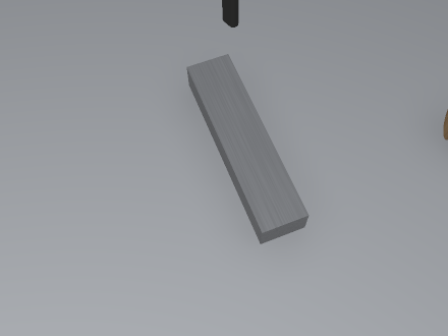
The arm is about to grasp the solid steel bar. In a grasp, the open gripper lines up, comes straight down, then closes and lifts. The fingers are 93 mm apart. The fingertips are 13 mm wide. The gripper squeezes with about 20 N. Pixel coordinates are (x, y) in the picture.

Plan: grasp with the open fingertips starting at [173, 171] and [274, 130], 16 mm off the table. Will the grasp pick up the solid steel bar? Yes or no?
Yes
